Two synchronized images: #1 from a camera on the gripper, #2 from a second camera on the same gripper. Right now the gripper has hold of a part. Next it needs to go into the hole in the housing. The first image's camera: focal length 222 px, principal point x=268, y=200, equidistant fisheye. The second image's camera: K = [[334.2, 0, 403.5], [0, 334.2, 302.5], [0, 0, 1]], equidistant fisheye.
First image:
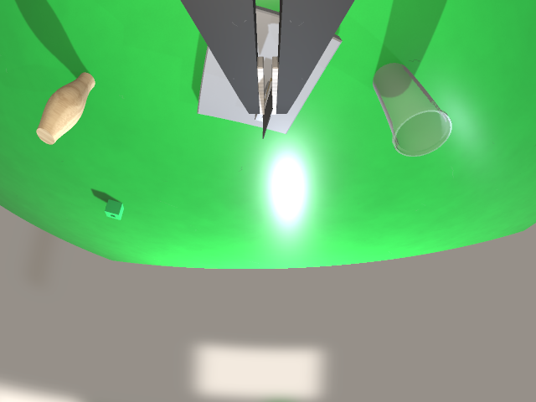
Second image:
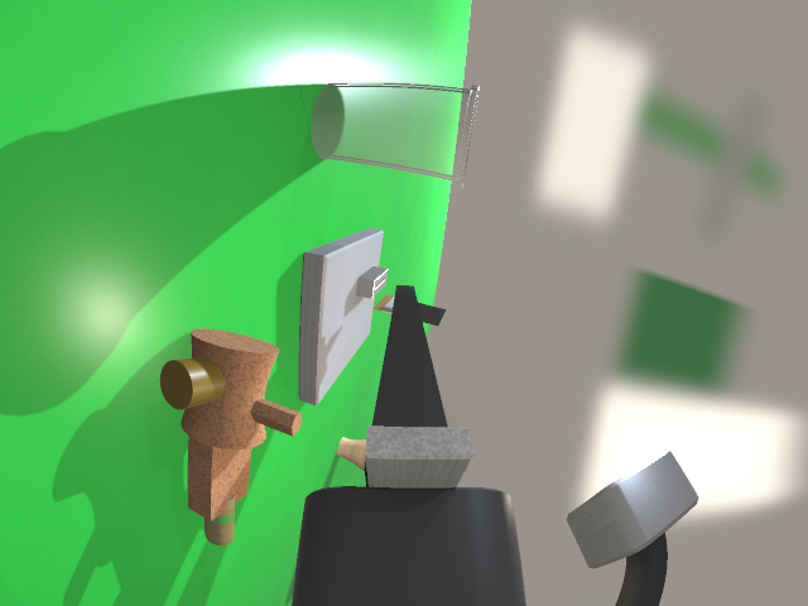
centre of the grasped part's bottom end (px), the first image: x=267, y=91
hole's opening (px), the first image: x=267, y=107
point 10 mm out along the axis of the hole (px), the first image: x=267, y=118
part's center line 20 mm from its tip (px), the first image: x=267, y=112
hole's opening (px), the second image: x=380, y=283
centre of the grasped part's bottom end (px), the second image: x=380, y=301
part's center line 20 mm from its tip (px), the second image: x=421, y=311
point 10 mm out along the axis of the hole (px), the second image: x=400, y=287
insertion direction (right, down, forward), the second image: [-0.97, -0.21, 0.13]
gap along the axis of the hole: 4 mm
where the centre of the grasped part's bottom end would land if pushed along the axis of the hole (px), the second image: x=372, y=299
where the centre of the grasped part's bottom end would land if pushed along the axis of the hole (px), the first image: x=267, y=88
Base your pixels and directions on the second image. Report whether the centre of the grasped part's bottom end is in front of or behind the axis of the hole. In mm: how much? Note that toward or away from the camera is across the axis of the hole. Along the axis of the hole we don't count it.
in front, 11 mm
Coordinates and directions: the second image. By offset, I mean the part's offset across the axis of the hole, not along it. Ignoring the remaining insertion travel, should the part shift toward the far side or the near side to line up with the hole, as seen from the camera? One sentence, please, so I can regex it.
It should shift toward the far side.
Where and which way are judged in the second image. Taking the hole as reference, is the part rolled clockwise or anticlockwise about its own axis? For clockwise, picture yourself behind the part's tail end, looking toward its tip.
anticlockwise
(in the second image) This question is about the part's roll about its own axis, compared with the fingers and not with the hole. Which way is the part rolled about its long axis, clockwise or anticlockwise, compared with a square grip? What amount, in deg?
clockwise, 14°
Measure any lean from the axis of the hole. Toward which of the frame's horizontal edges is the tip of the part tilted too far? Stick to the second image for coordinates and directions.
Toward the top edge
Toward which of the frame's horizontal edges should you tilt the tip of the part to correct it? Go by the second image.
Toward the bottom edge
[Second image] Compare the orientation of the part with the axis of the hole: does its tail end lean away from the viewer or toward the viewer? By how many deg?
toward, 5°
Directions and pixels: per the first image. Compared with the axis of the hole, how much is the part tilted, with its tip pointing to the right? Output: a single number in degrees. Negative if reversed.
-2
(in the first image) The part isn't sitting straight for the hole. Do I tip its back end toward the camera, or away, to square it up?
Away
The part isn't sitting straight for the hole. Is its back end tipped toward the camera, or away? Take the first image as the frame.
Toward
